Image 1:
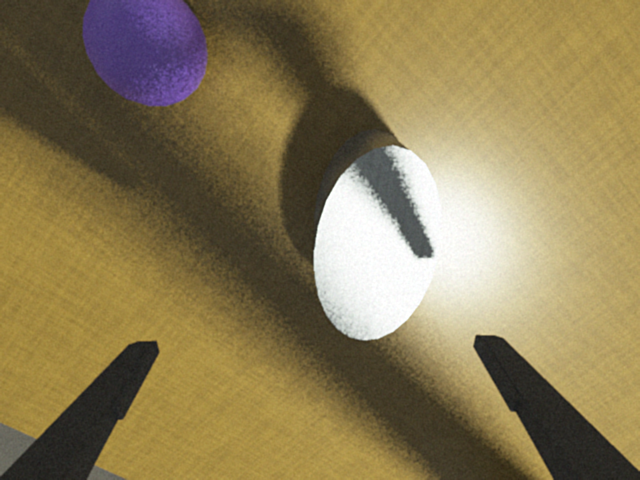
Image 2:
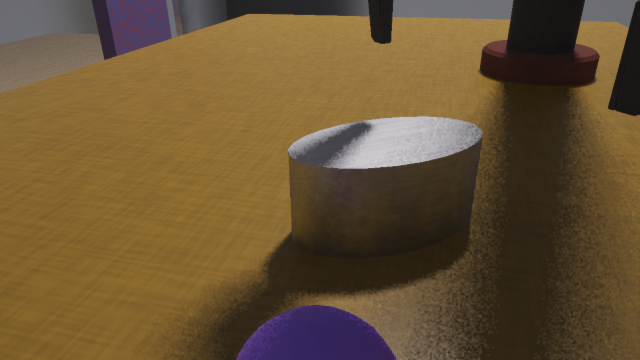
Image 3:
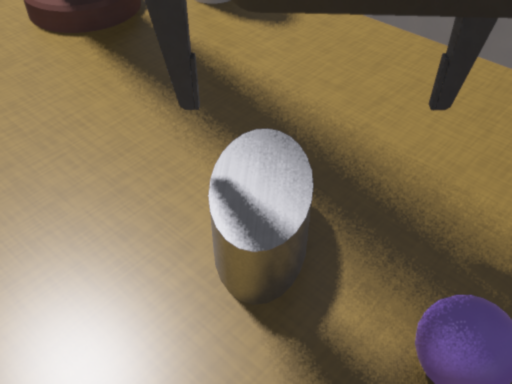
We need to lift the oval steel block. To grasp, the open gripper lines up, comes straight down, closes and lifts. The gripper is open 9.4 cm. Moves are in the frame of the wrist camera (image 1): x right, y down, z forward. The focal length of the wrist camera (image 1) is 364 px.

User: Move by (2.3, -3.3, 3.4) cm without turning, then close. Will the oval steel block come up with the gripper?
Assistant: Yes
